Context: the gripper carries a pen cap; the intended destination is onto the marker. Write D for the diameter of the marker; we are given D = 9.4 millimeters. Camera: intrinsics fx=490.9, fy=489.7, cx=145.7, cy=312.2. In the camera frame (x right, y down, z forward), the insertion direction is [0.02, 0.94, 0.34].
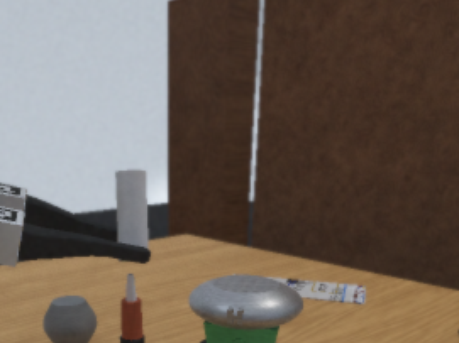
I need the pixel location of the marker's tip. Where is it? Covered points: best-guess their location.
[130, 274]
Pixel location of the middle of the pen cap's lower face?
[133, 261]
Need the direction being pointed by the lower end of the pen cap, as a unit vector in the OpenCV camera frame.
[0.03, 0.98, 0.17]
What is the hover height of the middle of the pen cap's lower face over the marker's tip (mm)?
6.3 mm
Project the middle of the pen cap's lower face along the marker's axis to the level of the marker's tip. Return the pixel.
[134, 275]
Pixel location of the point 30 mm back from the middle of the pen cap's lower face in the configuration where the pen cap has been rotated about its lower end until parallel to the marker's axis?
[131, 186]
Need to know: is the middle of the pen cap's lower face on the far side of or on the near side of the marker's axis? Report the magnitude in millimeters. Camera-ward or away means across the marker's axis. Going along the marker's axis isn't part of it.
Unclear from this view: somewhere between 7.0 mm to the near side and 5.0 mm to the far side. A closer look or another angle would help.
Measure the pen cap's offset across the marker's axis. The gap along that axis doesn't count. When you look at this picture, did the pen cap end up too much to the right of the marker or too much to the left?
right
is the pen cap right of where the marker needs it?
yes
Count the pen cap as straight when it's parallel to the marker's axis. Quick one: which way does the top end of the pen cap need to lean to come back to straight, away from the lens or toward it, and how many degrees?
Toward the lens, 10°
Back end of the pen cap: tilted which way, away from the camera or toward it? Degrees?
Away from the camera, 10°
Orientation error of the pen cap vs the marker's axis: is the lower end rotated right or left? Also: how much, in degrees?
0°
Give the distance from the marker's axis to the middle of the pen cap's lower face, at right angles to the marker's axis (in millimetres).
2.4 mm
